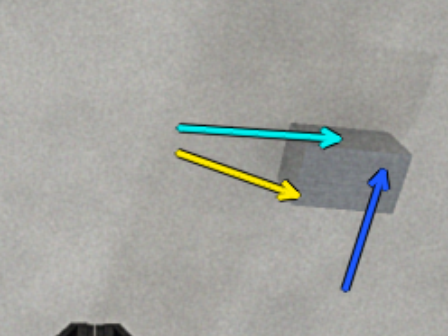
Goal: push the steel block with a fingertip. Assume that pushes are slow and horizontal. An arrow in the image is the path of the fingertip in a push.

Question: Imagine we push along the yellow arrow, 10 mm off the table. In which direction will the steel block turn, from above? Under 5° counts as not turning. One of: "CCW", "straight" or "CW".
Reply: CCW
